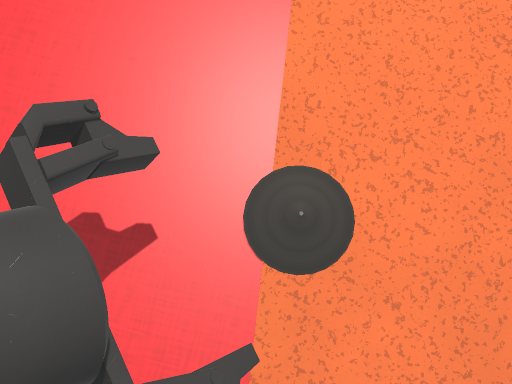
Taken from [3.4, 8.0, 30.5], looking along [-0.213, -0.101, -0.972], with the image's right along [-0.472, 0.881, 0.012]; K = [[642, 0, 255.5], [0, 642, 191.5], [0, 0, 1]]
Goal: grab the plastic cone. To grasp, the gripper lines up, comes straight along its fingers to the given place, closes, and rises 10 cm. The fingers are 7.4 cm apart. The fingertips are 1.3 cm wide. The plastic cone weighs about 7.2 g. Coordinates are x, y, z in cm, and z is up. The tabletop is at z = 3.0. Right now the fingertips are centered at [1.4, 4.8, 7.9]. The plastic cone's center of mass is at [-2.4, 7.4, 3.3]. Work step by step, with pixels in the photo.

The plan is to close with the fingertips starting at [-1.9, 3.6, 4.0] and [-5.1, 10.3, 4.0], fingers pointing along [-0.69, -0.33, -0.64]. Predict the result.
Open fingertips: [216, 182] and [390, 190]
Their height above the table: 1.0 cm
Way in: clear.
The fingers overlap it by 1.1 cm from their tips.
They meet a corner or a slope.
That's too steep for friction to hold.
Answer: It slips out as the fingers close.
